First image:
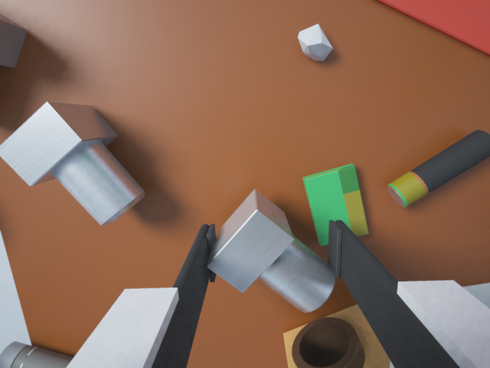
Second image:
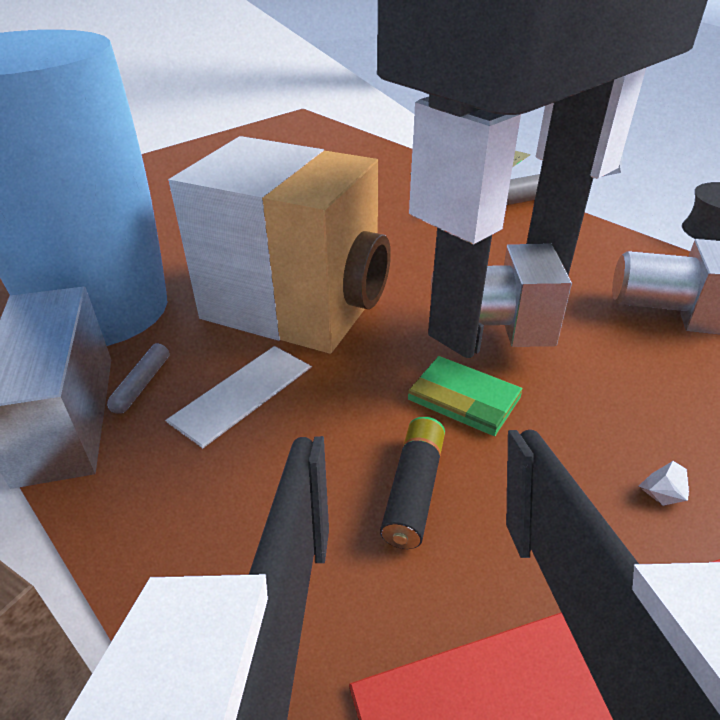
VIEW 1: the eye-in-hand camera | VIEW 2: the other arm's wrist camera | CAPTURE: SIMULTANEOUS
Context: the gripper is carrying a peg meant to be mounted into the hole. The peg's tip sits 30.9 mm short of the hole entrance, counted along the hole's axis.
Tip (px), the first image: x=317, y=289
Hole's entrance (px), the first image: x=323, y=343
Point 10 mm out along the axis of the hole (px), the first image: x=315, y=328
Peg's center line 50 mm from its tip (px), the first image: x=238, y=228
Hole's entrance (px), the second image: x=377, y=272
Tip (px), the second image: x=433, y=296
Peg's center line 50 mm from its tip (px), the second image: x=546, y=294
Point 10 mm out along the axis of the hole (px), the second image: x=396, y=277
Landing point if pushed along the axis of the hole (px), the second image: x=369, y=282
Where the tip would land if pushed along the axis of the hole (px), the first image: x=340, y=337
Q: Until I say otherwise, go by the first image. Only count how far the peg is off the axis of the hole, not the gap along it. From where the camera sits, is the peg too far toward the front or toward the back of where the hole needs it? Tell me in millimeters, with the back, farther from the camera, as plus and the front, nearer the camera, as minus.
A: -1.1 mm
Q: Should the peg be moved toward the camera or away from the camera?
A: away from the camera
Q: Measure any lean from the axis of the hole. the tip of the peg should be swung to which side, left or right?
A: left
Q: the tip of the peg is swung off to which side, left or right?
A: right
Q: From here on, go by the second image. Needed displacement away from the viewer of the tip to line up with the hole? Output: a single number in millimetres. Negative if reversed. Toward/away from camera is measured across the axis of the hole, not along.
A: 8.0
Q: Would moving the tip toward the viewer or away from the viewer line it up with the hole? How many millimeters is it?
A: Away, 8.0 mm
